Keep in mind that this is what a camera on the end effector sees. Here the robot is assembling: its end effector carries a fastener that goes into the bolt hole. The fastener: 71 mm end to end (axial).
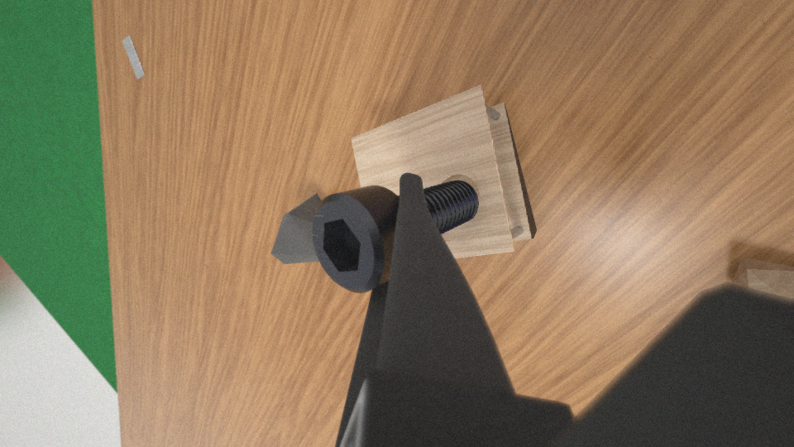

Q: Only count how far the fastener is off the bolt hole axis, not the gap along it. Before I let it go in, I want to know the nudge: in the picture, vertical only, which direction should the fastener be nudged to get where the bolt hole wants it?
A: Up
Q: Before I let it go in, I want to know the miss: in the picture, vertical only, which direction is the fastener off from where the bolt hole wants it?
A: Down
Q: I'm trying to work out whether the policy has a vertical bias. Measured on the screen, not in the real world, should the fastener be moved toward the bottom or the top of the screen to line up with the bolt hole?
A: Top
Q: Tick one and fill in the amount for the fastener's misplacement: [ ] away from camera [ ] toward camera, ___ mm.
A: Toward camera, 2.7 mm
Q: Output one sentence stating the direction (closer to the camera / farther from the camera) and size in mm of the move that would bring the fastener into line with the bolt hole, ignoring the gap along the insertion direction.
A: Move it 2.7 mm farther from the camera.
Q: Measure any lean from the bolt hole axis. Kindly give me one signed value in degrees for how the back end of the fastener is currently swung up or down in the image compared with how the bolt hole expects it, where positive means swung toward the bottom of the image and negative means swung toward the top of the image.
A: +8°
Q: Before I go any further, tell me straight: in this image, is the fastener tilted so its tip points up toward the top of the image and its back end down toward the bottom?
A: Yes
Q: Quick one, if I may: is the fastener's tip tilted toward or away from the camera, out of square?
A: Toward
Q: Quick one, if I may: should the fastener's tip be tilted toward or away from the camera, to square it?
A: Away
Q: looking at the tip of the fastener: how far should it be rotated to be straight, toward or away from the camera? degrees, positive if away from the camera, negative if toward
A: +8°
